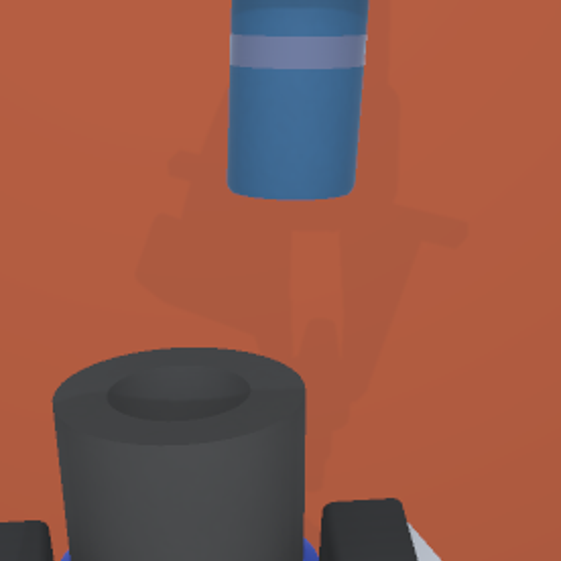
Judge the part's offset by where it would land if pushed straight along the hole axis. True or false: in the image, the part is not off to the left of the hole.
True

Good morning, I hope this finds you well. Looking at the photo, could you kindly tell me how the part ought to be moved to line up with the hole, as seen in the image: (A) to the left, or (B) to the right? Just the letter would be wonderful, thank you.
A

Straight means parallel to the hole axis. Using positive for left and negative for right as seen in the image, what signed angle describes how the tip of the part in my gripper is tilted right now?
3.0°

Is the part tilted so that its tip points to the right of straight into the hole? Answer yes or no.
no

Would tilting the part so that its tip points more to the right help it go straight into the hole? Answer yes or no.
yes

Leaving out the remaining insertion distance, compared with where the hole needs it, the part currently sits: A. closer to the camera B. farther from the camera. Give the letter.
B

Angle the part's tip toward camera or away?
away

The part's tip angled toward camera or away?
toward

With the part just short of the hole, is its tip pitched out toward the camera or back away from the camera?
Out toward the camera
